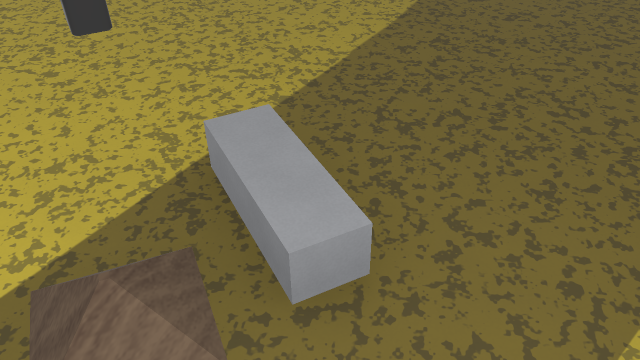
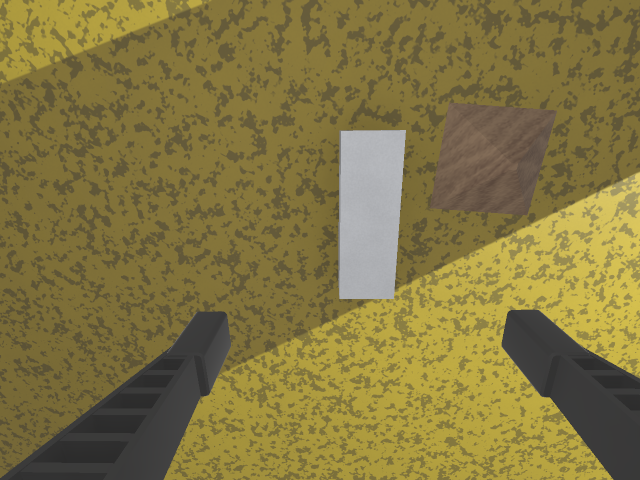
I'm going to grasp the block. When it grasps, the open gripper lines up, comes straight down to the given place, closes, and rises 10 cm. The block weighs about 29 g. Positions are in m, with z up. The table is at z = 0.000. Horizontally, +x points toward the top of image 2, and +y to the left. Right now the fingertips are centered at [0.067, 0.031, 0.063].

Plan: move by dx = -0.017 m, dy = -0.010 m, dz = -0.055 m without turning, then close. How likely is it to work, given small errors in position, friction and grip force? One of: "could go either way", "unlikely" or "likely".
could go either way

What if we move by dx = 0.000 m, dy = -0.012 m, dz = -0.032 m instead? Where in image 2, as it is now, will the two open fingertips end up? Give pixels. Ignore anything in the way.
[284, 282] and [492, 280]

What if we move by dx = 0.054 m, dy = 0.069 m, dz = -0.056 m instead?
[91, 138] and [285, 133]

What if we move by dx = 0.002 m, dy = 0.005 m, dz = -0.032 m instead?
[240, 278] and [448, 276]

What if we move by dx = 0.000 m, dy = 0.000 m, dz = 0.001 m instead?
[228, 332] and [505, 331]

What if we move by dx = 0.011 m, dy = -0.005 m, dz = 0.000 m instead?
[242, 296] and [527, 294]

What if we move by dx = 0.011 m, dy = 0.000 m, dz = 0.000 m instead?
[226, 297] and [510, 295]

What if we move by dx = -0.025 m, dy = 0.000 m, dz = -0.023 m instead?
[252, 350] and [461, 350]

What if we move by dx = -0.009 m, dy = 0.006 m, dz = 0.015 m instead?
[192, 389] and [500, 390]
